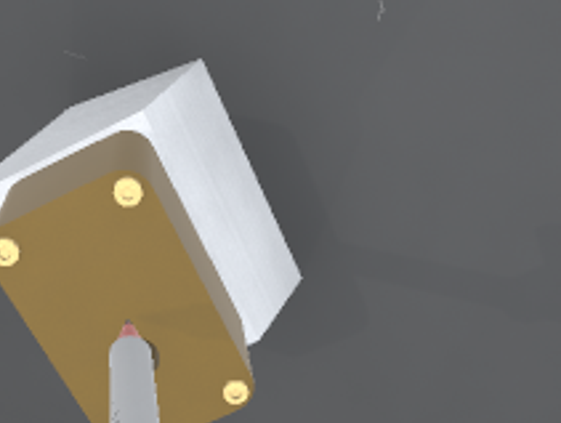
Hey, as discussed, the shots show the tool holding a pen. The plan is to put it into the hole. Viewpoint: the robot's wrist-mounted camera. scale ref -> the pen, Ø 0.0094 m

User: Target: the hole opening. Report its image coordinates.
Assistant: (137, 358)
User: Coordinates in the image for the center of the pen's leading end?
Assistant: (128, 321)
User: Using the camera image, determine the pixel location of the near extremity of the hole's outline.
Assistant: (138, 338)
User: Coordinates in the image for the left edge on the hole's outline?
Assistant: (114, 357)
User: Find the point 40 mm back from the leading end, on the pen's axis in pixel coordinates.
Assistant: (133, 393)
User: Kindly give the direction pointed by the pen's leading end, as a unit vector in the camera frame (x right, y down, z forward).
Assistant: [-0.16, -0.50, 0.85]
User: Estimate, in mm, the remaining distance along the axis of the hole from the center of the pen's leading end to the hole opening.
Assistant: 2.8 mm
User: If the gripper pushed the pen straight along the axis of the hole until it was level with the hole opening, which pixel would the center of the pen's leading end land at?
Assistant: (128, 316)
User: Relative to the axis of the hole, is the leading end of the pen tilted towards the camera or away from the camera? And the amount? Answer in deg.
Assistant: away, 2°
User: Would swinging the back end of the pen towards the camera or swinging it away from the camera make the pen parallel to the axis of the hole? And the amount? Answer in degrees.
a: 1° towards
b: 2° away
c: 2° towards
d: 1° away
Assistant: b
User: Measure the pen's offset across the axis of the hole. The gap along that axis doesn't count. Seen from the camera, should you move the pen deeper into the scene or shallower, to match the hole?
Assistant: Deeper
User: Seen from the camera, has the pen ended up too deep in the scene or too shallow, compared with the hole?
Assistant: Too shallow
